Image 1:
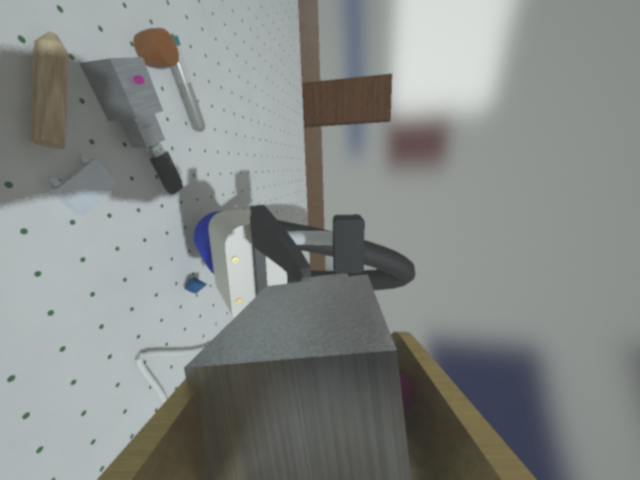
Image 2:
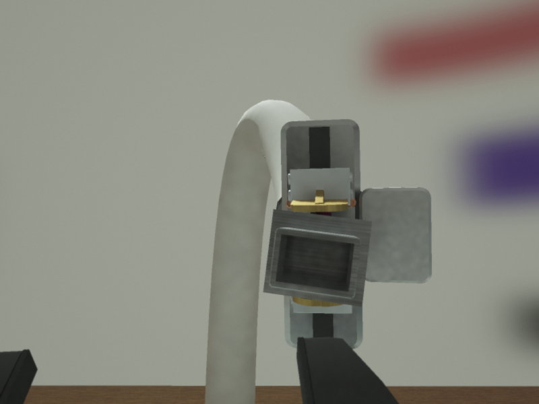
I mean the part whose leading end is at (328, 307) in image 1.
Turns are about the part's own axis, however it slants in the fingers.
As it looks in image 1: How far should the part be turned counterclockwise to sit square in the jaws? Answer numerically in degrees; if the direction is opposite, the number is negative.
-8
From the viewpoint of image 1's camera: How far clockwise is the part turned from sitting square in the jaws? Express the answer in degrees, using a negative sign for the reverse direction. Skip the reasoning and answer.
-8
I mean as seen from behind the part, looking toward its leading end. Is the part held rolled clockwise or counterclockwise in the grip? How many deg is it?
Counterclockwise, 8°
